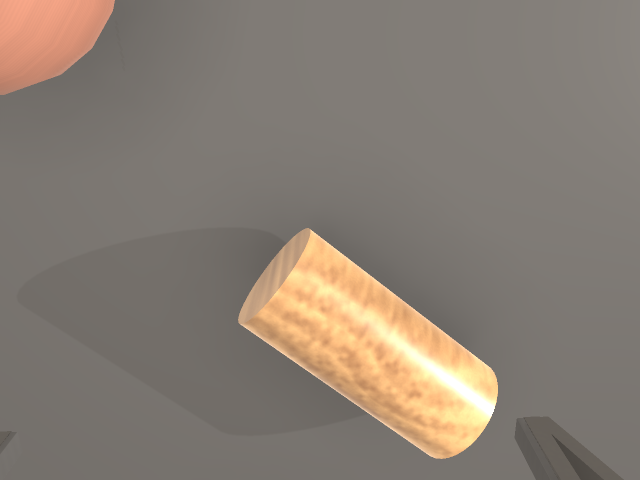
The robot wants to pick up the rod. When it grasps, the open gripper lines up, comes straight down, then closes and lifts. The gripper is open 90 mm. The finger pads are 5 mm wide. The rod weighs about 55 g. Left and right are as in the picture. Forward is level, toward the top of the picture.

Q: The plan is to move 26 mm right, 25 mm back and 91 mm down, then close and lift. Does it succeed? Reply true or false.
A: true

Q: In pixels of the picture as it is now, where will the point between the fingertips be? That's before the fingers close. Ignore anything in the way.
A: (363, 321)

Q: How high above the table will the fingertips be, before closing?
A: 9 mm

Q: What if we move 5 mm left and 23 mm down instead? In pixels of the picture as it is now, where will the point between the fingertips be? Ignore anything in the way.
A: (253, 366)

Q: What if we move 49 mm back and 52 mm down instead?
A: (286, 453)

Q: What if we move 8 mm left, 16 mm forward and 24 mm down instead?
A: (238, 296)

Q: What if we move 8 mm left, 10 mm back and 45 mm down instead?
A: (253, 351)
